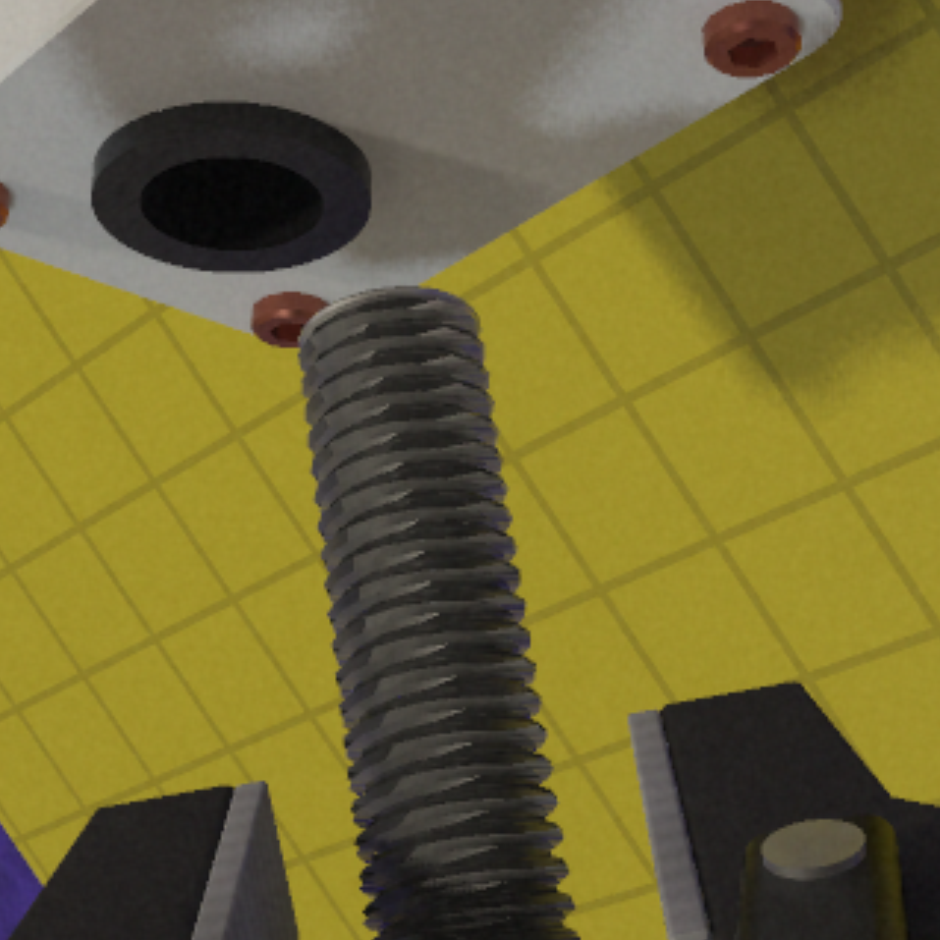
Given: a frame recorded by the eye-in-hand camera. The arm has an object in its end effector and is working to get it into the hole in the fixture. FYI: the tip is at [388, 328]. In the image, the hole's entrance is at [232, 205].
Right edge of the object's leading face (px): [477, 320]
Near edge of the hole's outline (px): [229, 157]
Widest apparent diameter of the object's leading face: 180 px
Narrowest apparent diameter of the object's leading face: 83 px
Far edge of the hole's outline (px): [234, 250]
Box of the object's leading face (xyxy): [298, 283, 477, 369]
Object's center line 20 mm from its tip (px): [429, 624]
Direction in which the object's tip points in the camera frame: [-0.16, -0.86, 0.49]
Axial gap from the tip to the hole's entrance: 12.9 mm
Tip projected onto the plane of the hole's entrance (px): [386, 158]

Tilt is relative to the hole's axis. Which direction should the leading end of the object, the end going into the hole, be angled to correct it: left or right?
right

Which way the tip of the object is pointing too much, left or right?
It points too much to the left.

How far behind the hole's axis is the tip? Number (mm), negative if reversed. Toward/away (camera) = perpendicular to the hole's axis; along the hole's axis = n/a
-6.4

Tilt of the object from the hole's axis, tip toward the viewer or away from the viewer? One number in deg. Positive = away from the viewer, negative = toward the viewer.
0.6

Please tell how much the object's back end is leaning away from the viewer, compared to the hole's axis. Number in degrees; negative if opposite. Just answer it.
-0.6
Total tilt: 6.3°
